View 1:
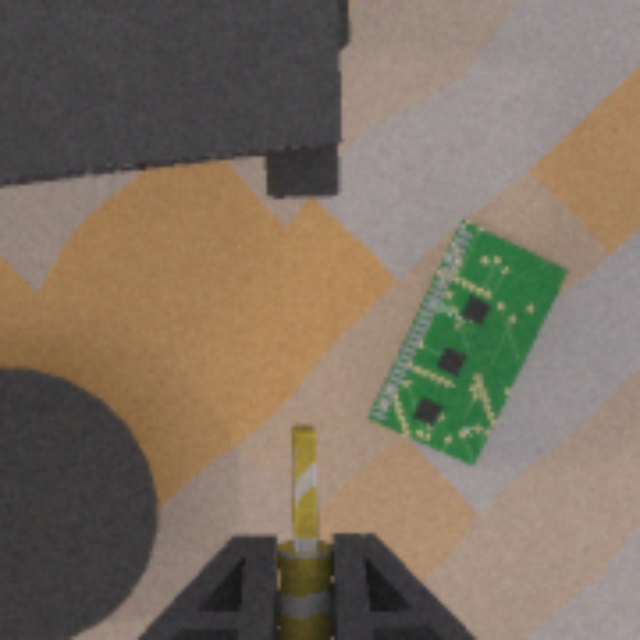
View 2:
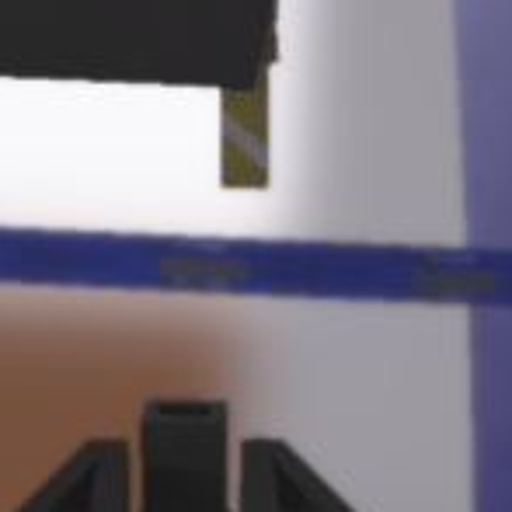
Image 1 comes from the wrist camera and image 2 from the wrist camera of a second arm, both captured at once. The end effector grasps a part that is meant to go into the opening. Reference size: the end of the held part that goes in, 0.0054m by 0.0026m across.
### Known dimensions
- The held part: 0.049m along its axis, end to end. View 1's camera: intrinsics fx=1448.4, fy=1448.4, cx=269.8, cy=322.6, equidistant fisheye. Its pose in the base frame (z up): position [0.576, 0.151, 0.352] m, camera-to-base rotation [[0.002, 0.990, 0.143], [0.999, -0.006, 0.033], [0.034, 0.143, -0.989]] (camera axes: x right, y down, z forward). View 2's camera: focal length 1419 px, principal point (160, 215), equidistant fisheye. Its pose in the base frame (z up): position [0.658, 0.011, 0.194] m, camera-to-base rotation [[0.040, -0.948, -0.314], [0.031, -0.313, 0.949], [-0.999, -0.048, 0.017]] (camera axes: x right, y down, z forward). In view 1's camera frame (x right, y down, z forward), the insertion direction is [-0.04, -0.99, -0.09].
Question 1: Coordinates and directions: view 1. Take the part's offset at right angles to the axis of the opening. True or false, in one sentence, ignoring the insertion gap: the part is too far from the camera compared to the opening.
True, it is too far from the camera.

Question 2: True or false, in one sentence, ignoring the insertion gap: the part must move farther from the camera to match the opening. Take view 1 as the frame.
False, it must not move farther from the camera.

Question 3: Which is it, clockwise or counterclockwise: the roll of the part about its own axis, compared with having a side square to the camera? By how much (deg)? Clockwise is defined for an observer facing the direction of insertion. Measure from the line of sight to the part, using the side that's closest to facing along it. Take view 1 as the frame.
Hard to tell from this view: probably between 31 degrees clockwise and 5 degrees counterclockwise. I'd look again from closer, or from another side.

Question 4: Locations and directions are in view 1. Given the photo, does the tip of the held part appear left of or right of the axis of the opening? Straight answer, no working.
left

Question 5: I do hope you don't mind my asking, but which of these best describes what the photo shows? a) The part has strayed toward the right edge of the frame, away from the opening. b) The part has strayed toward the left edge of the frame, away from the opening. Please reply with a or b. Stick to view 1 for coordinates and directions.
b
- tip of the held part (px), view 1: (304, 428)
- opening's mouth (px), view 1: (302, 197)
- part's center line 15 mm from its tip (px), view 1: (304, 553)
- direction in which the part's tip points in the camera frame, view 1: [-0.01, -1.00, -0.09]
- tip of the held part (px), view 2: (244, 187)
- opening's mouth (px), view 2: (184, 409)
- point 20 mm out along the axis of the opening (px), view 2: (184, 246)
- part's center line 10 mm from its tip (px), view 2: (244, 98)
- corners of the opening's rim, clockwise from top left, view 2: (159, 403), (212, 404), (210, 416), (156, 414)
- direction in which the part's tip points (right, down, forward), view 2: [0.01, 0.95, 0.31]
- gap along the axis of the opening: 26.9 mm
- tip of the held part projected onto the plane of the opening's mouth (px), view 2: (242, 411)
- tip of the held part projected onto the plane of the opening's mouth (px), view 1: (295, 197)

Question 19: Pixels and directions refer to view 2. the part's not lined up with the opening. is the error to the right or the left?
to the right
